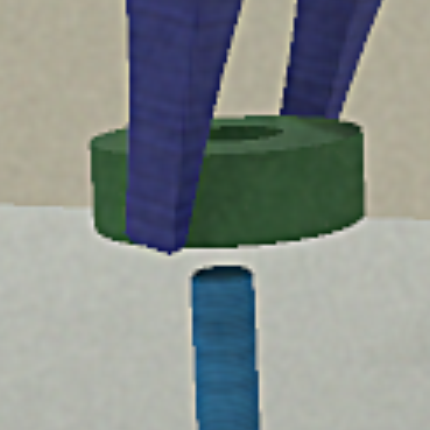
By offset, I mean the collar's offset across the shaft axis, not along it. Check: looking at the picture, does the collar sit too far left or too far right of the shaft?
Too far right
